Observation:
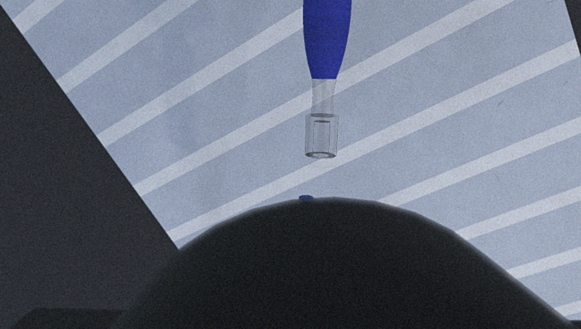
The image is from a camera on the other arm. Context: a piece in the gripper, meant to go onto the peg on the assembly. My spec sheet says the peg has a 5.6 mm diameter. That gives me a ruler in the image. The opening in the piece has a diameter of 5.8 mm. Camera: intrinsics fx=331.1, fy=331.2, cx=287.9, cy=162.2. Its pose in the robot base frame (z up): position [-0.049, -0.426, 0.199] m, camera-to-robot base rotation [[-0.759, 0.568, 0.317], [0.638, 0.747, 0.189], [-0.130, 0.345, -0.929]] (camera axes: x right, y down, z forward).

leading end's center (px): (320, 155)
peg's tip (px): (306, 197)
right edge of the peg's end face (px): (313, 197)
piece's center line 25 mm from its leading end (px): (323, 84)
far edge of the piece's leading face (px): (320, 151)
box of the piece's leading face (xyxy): [304, 151, 336, 159]
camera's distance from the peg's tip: 12.4 cm
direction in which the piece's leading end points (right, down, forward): [-0.02, 0.96, 0.27]
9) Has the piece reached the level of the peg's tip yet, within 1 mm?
no
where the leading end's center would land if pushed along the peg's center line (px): (318, 195)
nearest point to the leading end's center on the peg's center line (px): (307, 156)
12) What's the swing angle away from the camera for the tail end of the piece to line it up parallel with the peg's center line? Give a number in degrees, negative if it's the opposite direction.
0
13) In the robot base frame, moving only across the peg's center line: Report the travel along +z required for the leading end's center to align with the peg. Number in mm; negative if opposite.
2.9
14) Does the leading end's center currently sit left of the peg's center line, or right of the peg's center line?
right
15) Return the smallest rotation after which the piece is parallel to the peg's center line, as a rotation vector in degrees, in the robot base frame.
[0, 0, 0]
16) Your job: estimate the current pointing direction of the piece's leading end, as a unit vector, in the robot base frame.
[0.64, 0.76, 0.09]
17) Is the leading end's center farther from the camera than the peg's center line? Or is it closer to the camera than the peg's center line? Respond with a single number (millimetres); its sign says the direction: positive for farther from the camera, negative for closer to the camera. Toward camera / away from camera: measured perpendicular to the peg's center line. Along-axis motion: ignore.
2.7
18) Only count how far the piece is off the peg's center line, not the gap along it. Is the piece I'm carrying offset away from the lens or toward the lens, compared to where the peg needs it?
It's offset away from the lens.
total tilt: 0°
